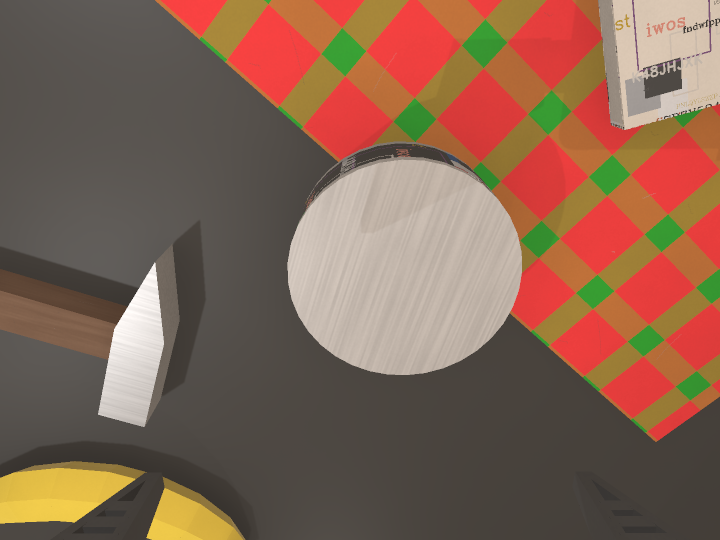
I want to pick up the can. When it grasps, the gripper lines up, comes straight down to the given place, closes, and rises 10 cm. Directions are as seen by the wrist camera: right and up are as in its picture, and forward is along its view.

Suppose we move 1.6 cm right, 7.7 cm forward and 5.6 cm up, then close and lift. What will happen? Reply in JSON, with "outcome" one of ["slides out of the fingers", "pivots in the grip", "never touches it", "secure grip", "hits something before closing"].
{"outcome": "secure grip"}

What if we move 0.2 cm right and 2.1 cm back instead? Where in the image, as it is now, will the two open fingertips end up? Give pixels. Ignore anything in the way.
(134, 519) and (623, 519)

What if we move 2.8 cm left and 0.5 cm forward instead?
(60, 472) and (455, 471)
